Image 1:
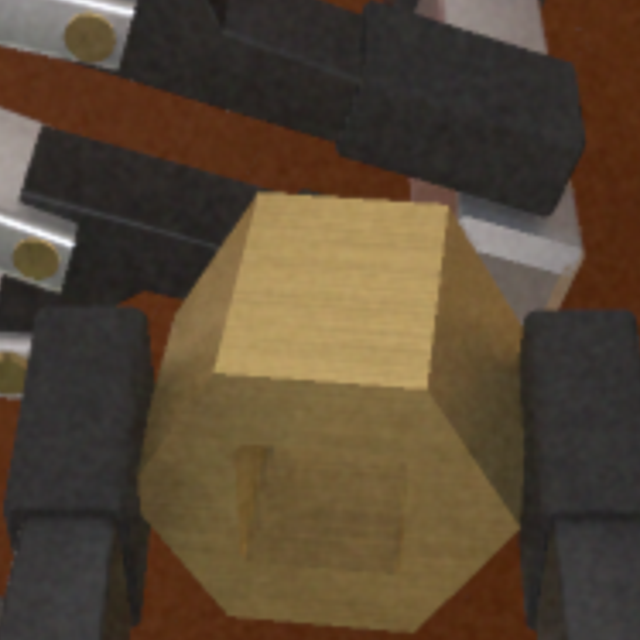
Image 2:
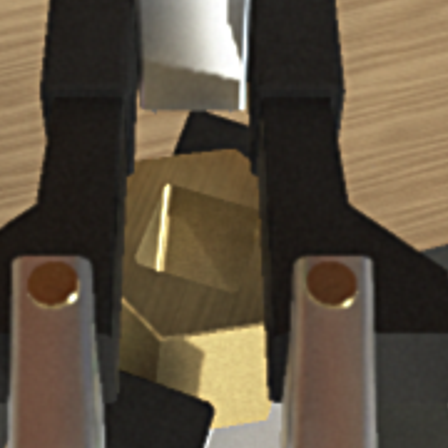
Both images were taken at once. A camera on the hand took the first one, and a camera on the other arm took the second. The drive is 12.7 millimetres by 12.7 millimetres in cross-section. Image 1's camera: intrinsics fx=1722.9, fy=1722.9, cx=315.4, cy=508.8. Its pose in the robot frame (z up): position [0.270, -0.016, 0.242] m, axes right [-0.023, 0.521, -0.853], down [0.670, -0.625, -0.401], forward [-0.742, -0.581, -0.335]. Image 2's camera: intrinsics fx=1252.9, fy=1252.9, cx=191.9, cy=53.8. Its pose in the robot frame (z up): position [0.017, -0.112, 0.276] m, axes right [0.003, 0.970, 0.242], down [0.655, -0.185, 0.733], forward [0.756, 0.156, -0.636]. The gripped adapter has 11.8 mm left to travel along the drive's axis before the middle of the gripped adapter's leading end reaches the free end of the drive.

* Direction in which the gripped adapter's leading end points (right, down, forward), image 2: [0.08, -0.71, -0.70]
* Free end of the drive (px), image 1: [500, 298]
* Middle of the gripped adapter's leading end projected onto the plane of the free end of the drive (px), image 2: [201, 181]
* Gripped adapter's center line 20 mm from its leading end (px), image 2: [187, 327]
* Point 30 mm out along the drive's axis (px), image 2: [192, 213]
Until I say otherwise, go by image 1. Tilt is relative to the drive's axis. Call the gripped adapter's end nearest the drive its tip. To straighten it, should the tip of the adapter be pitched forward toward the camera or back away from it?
The tip should be pitched back away from the camera.
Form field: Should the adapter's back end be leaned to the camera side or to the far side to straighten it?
The back end should be leaned 2° to the camera side.
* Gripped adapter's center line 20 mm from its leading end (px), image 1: [324, 484]
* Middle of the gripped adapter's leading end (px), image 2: [200, 236]
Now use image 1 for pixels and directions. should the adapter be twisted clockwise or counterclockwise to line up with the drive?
clockwise
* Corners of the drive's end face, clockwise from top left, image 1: [468, 239], [574, 269], [531, 354], [429, 327]
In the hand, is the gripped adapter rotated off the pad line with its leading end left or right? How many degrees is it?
Right, 6 degrees
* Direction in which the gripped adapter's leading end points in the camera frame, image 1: [0.12, -0.71, 0.70]
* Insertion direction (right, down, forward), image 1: [0.01, -0.67, 0.74]
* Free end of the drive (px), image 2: [192, 79]
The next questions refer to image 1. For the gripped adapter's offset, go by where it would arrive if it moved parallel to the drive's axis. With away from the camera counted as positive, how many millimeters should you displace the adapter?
6.8 mm
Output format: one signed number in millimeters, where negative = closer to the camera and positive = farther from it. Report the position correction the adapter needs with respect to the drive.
6.8
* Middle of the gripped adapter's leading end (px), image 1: [351, 324]
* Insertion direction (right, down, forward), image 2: [0.00, -0.65, -0.76]
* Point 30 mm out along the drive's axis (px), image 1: [525, 513]
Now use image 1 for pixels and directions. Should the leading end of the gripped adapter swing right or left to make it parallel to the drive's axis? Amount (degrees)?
Left, 7 degrees
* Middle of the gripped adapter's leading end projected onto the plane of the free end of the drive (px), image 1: [351, 248]
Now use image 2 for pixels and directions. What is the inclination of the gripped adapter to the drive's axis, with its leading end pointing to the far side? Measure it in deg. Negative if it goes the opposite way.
5
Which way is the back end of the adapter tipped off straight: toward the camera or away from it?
The back end is tipped toward the camera.
